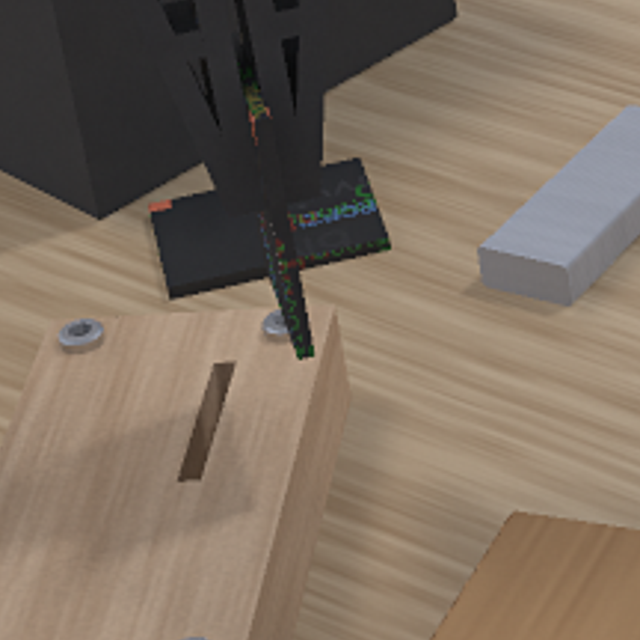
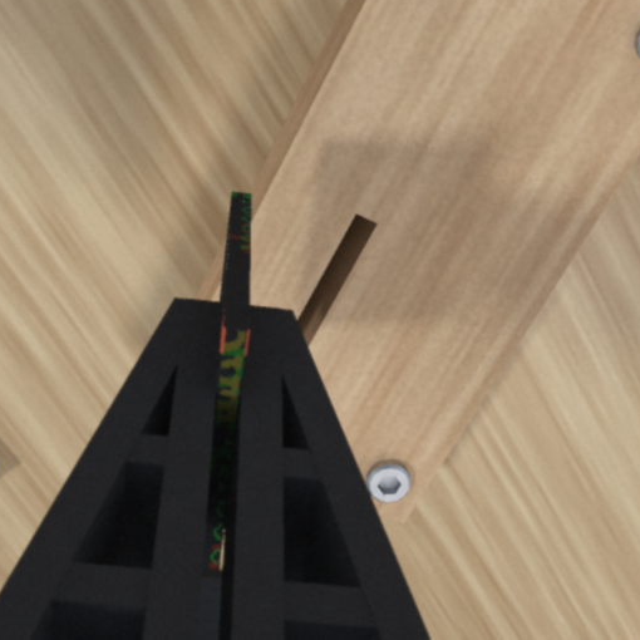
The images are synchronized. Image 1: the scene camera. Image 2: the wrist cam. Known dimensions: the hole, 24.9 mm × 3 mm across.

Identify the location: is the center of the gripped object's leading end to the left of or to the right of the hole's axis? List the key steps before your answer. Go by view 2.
Leading end at [229, 295], hole at [320, 302]
Gap along the axis ≈ 17.1 mm
Pushed straight in, it lands at [232, 241]
Its miss has a component of 84.6 px to the left
Scale that way ≈ 8.02 px/mm
Offset = 84.6 / 8.02 = 10.5 mm
Final answer: left

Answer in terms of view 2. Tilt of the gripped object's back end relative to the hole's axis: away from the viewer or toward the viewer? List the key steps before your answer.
Leading end at [229, 295]
30 mm back along its center line: [221, 443]
If it were straight, that would be at [223, 432]
The difference has a component of 11.4 px away from the viewer
At about 10.34 px/mm, that's 11.4 / 10.34 = 1.1 mm
Its back end leans asin(1.1 / 30) = 2° that way, so its leading end points toward the viewer
Final answer: away

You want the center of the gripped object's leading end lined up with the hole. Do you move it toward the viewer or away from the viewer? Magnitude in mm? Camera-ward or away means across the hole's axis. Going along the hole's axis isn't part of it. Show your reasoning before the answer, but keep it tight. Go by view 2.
View 2: leading end at [229, 295], hole at [320, 302]
View 1: leading end at [289, 309], hole at [207, 420]
Let g be the gap along the axis, d the offset away from view 2's camera, and s the offset to the right in view 2
s ≈ -10.5 mm
In view 2 it looks -2.2 mm out along the axis: 0.4 g + 0.91 d + 0.09 s = -2.2
In view 1 it looks 10.7 mm out along the axis: 0.83 g + 0.54 d - 0.12 s = 10.7
Solving: g = 17.2 mm, d = -8.9 mm
Final answer: 8.9 mm away

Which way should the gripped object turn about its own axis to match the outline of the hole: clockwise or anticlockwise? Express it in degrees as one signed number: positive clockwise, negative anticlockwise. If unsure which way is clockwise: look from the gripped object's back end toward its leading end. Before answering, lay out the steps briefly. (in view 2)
Across its leading end, its midline runs from [219, 294] to [239, 296]
Matched to the hole, that would run from [220, 291] to [238, 299]
So it's rolled about 19° anticlockwise
Final answer: +19

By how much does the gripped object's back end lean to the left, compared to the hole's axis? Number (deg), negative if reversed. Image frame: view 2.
0

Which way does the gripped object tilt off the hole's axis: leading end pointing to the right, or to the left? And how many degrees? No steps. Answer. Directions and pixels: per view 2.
0 deg
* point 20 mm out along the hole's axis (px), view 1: [179, 284]
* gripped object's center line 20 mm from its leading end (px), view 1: [261, 164]
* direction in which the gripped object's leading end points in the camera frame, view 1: [0.12, 0.90, 0.42]
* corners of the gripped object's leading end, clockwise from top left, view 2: [231, 190], [251, 192], [227, 391], [209, 389]
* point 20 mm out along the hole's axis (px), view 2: [330, 373]
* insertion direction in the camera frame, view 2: [-0.02, -0.39, 0.92]
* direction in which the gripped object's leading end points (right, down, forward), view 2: [-0.02, -0.42, 0.91]
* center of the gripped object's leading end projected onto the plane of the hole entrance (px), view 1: [311, 426]
